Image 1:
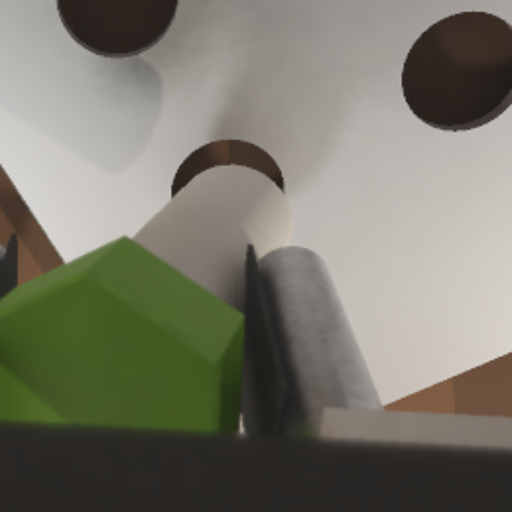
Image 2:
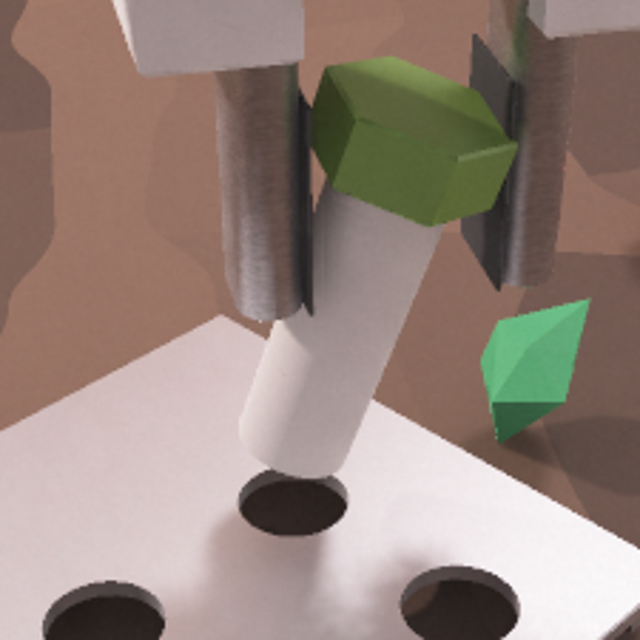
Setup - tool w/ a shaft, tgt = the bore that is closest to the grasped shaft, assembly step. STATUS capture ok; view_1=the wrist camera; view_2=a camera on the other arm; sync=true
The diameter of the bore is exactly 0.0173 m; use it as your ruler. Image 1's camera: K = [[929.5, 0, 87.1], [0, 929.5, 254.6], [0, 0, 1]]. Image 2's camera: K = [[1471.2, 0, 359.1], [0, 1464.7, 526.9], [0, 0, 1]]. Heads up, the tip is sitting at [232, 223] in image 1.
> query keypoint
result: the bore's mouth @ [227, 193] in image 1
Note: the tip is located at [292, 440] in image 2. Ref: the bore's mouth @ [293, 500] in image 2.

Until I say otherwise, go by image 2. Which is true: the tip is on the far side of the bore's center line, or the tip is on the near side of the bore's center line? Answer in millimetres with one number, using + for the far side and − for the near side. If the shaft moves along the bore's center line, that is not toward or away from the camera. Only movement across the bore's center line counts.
0.0
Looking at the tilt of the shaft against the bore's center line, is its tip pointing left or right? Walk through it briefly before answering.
Tip at [292, 440]
50 mm back along its center line: [406, 148]
If it were straight, that would be at [284, 131]
The difference has a component of 121.4 px right
At about 7.8 px/mm, that's 121.4 / 7.8 = 15.6 mm
Its back end leans asin(15.6 / 50) = 18° that way, so its tip points left
Answer: Left
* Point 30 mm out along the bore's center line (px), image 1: [245, 280]
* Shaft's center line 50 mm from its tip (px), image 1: [114, 377]
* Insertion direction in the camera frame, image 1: [0.06, -0.42, 0.91]
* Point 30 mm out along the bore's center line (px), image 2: [289, 338]
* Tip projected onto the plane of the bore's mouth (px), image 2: [294, 500]
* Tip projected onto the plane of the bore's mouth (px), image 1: [226, 193]
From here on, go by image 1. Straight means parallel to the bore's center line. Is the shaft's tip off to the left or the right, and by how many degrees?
The right, 16°
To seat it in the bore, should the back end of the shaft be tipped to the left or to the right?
right
